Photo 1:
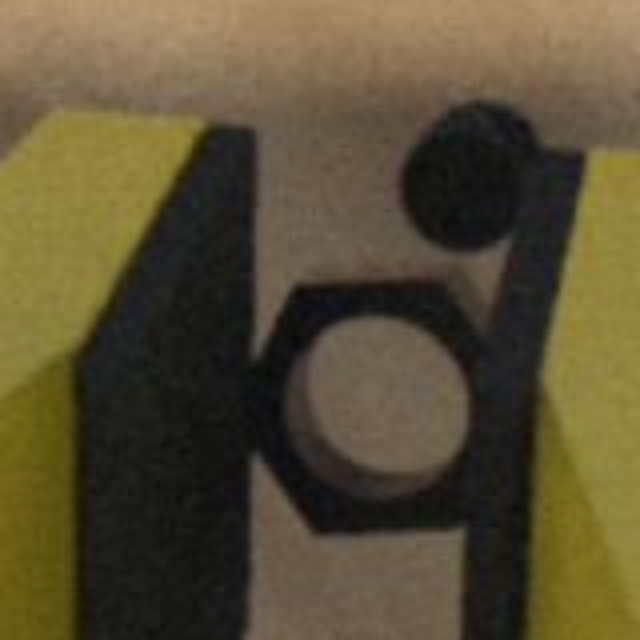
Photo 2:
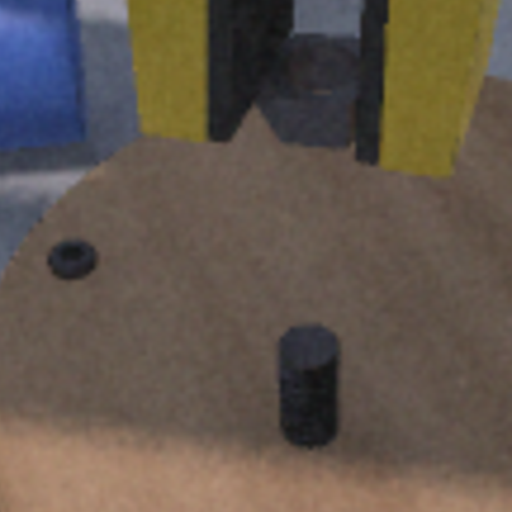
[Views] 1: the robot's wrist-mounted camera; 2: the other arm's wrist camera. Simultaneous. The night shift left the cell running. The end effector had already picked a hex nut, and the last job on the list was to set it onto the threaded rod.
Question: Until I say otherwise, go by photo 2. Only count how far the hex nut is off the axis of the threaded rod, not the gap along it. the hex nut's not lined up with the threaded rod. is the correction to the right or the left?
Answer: to the left
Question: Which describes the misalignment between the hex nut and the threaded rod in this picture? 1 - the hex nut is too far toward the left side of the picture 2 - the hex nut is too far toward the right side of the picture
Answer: 2
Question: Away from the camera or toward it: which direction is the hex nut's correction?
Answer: Toward the camera.
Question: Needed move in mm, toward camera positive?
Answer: 4.6 mm
